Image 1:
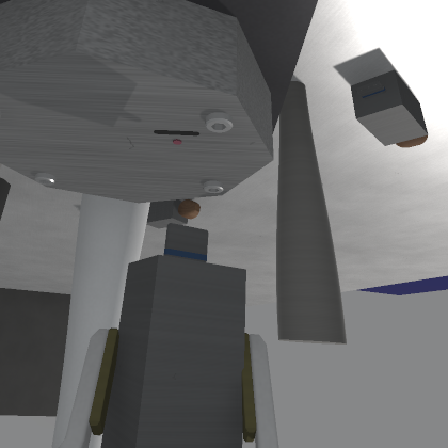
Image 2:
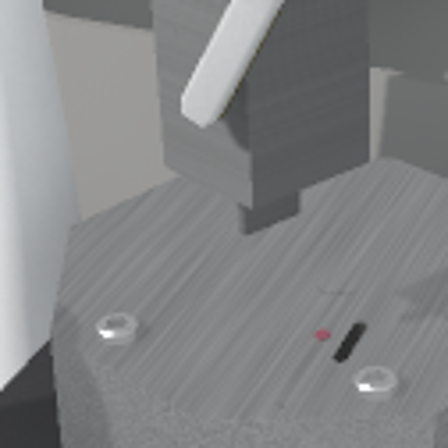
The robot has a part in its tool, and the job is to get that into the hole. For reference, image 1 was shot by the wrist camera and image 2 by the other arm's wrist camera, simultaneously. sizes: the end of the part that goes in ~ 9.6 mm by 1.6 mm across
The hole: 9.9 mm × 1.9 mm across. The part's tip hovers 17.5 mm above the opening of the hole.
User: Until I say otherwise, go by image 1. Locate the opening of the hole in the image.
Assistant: (176, 132)
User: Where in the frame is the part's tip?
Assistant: (188, 227)
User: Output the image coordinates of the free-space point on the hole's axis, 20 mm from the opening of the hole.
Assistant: (168, 225)
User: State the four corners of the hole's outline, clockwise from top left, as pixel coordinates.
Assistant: (153, 129), (199, 131), (199, 135), (154, 134)
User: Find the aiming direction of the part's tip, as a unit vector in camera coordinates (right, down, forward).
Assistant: [0.09, -0.89, 0.45]
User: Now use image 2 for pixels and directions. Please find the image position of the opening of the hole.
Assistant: (350, 341)
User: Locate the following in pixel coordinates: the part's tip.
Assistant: (270, 222)
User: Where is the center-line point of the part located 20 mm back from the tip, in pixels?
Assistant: (262, 71)
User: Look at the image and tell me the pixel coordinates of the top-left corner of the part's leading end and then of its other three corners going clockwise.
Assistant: (238, 232), (293, 209), (301, 213), (246, 236)
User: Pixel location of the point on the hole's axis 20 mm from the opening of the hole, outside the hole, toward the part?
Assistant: (351, 205)
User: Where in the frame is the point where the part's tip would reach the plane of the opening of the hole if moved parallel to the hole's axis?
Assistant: (272, 341)
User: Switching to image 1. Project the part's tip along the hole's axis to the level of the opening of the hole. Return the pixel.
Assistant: (193, 152)
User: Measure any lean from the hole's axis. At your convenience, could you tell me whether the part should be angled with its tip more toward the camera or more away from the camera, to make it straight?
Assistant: Away
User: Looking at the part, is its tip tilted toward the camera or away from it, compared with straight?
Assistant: toward
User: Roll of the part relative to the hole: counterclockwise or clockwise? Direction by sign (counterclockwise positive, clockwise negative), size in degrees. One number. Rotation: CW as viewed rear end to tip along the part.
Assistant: -27.8
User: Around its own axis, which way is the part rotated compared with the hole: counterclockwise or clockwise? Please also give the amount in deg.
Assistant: clockwise, 27.8°
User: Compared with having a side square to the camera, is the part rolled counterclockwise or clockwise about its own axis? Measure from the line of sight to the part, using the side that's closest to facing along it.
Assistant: clockwise
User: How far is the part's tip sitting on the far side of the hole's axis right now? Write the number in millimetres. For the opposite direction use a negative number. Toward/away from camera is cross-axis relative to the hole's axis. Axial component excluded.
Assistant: 9
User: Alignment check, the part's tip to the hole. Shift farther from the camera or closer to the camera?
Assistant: closer
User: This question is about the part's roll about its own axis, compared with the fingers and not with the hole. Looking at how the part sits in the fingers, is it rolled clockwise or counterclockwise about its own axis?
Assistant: clockwise
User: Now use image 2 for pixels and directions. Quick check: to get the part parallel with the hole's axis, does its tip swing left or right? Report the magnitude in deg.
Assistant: left, 1.6°
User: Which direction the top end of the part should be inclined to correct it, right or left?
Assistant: It should be inclined to the right.
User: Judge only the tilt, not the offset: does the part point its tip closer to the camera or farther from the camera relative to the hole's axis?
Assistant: closer
